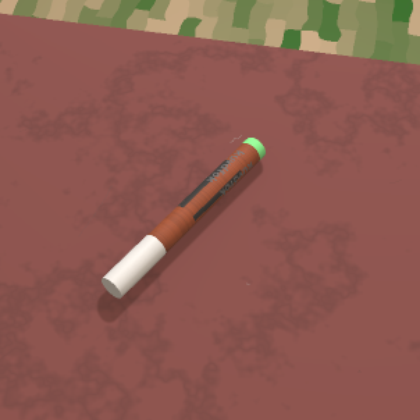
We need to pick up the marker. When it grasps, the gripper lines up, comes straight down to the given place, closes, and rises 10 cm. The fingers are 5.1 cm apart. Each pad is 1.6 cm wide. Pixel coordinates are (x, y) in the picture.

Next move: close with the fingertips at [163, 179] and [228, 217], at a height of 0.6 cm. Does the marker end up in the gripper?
Yes.
